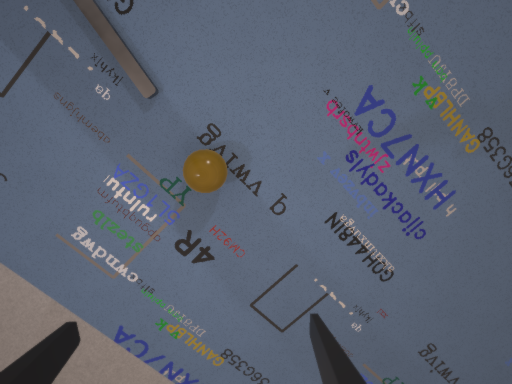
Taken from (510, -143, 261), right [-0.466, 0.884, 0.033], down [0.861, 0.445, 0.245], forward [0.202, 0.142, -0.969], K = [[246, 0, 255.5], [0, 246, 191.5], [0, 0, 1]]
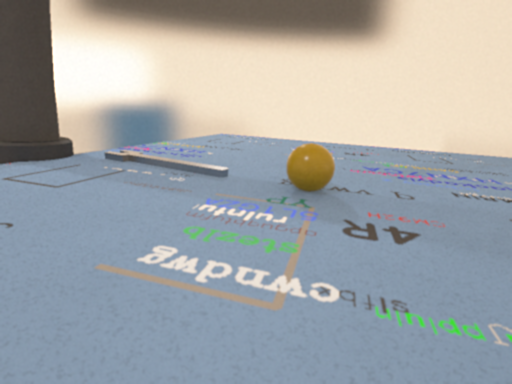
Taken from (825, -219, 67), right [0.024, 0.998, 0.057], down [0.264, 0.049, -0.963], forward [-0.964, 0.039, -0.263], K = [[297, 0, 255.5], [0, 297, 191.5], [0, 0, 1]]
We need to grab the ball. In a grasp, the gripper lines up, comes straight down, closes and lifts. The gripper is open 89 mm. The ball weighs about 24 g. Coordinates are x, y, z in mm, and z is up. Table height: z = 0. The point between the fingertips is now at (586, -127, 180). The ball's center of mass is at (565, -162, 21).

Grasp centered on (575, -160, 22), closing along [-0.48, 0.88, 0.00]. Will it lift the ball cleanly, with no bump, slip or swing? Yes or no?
Yes
